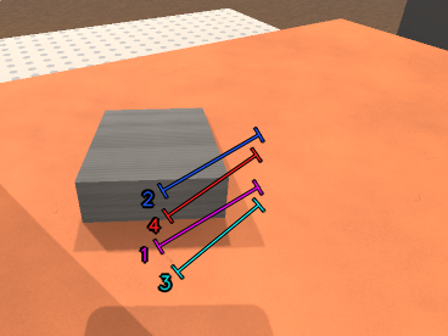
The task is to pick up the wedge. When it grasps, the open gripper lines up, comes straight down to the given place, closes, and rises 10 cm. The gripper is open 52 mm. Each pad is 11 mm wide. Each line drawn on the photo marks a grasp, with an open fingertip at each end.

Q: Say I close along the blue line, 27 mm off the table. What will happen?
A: The fingers miss it, and close on air.
